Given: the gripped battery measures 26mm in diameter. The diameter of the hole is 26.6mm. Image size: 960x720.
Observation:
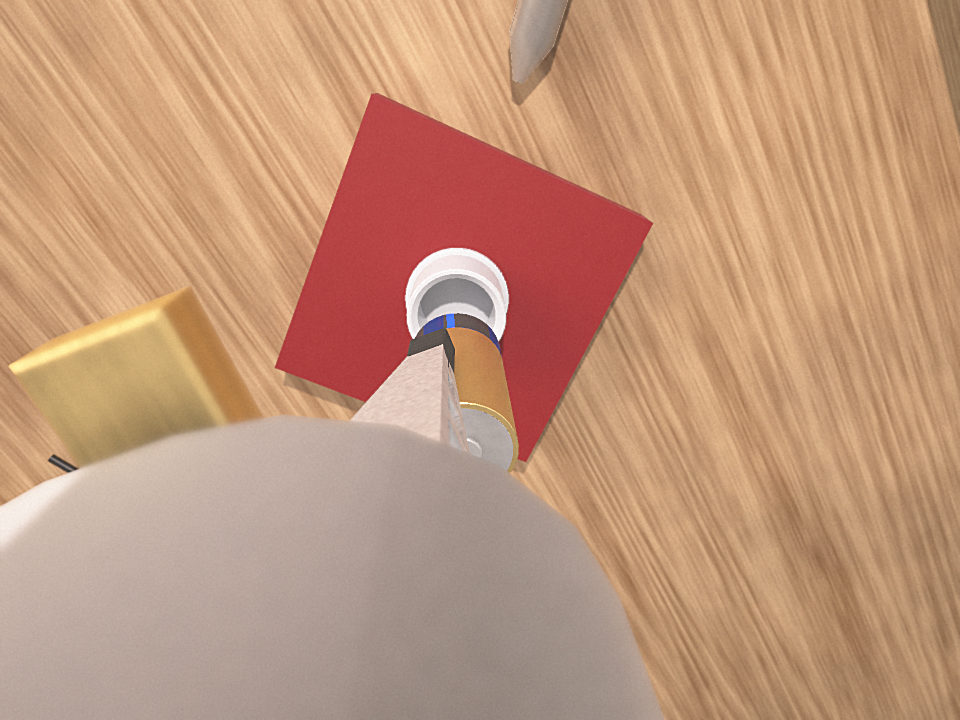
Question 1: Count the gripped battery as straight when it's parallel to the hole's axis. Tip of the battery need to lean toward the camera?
No
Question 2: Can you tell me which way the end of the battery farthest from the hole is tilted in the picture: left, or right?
Right
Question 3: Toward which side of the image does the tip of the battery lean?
Left
